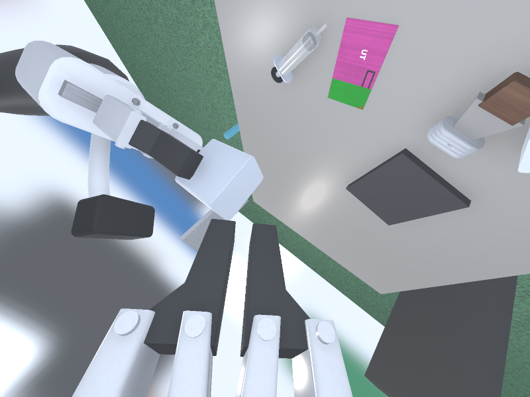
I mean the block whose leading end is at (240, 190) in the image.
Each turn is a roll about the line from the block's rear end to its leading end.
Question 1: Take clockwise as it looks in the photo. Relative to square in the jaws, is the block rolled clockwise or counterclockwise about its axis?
Clockwise

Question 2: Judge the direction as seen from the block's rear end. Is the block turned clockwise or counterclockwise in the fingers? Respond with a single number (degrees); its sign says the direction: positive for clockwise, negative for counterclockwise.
-20
